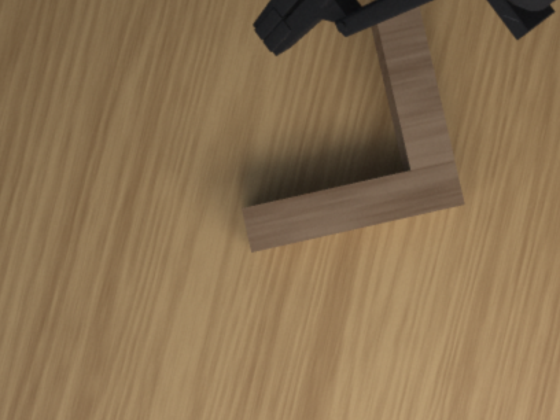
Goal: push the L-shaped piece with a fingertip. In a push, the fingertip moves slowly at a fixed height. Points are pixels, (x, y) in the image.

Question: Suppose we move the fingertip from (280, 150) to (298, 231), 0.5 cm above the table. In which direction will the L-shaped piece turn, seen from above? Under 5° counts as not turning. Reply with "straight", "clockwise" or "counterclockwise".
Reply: counterclockwise
